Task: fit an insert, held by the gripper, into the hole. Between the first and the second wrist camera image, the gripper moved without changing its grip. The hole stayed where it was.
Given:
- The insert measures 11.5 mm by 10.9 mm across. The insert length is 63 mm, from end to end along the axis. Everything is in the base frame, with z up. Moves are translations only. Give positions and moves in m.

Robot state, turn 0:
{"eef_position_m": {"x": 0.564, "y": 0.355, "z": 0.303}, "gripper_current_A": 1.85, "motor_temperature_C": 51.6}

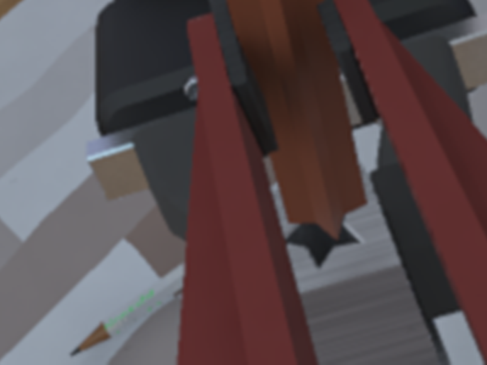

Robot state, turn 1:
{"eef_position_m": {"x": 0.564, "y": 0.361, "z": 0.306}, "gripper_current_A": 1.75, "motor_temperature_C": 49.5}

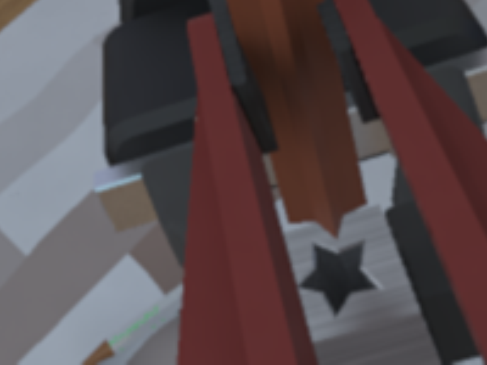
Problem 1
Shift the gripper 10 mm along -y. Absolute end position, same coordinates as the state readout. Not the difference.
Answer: {"x": 0.564, "y": 0.351, "z": 0.306}
